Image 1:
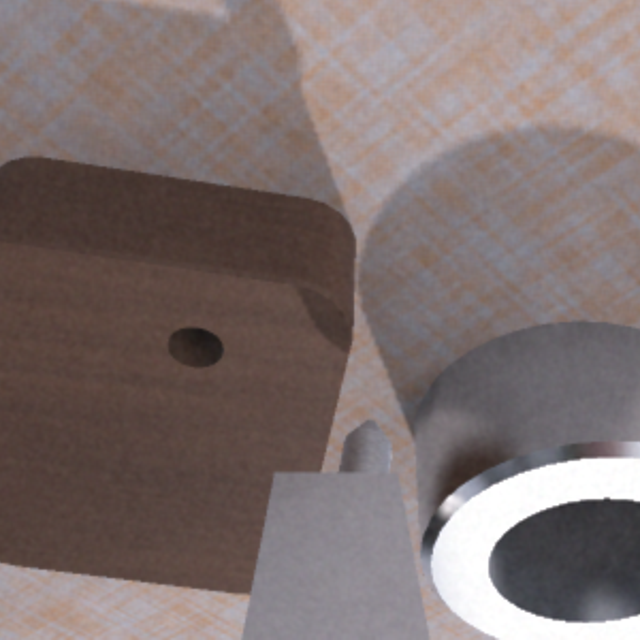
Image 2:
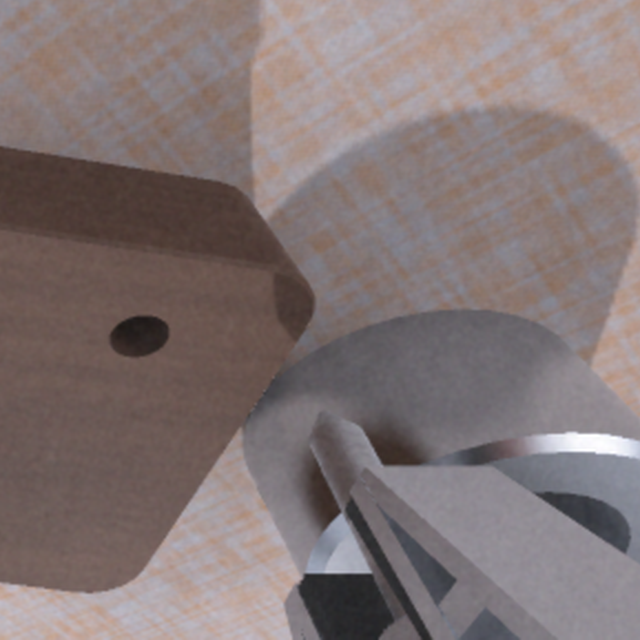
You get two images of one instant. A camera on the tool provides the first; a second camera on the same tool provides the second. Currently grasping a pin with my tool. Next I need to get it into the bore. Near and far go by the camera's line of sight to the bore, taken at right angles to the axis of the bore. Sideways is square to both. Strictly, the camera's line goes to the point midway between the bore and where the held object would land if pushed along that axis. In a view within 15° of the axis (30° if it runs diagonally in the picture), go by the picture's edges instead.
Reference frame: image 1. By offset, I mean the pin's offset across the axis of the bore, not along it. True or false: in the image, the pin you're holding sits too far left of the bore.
False
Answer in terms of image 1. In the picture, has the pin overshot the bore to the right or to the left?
It has overshot to the right.
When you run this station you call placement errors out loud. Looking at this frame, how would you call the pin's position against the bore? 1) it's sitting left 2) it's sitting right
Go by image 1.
2
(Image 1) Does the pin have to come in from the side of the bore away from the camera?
Yes
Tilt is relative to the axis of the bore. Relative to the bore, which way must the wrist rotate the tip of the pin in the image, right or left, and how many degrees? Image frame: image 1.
Left, 7 degrees
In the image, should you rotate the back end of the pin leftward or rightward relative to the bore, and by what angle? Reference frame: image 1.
Rightward, 7°
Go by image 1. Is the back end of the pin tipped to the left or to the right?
left
